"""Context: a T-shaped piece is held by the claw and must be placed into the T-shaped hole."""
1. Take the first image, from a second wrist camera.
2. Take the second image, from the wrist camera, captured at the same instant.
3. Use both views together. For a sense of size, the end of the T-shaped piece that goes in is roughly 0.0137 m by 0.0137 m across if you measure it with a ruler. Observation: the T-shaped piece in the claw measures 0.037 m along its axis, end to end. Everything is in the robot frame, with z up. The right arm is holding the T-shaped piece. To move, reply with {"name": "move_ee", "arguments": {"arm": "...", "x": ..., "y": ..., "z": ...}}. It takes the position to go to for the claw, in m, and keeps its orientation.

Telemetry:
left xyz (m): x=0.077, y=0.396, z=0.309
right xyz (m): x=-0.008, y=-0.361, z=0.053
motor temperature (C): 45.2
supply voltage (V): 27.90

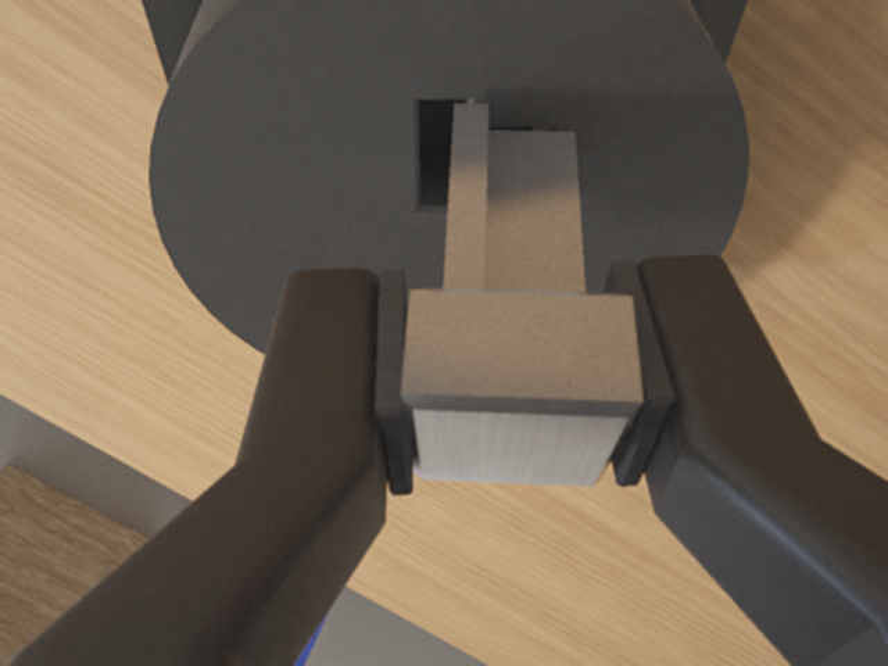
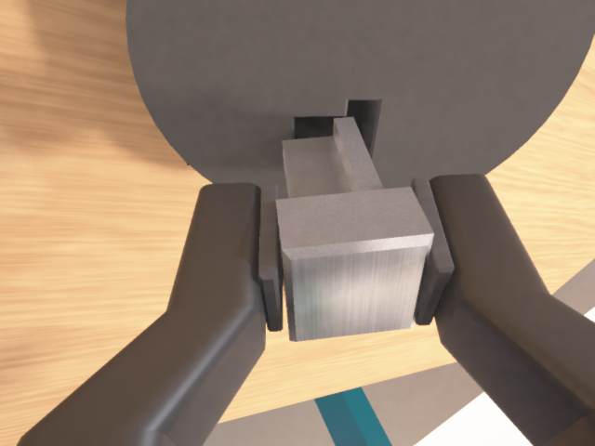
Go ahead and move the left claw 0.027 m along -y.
{"name": "move_ee", "arguments": {"arm": "left", "x": 0.077, "y": 0.369, "z": 0.309}}
